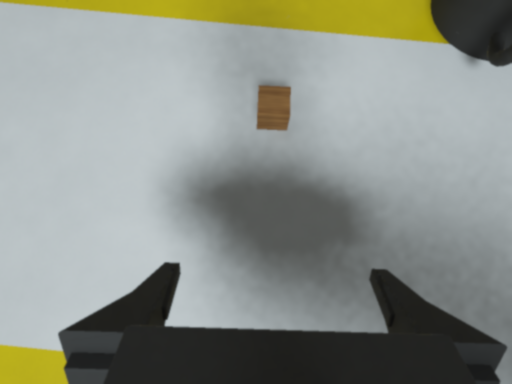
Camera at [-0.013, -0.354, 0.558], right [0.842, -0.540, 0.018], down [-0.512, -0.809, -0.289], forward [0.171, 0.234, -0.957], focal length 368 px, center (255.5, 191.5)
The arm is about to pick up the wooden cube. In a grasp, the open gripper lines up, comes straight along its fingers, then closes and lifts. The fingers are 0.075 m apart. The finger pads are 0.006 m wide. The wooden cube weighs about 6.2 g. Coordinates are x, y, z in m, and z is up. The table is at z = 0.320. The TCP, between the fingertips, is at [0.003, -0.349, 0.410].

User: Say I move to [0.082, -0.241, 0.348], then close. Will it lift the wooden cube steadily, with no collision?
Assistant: No

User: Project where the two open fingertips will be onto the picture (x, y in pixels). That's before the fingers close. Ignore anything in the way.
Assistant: [221, 70] and [334, 75]
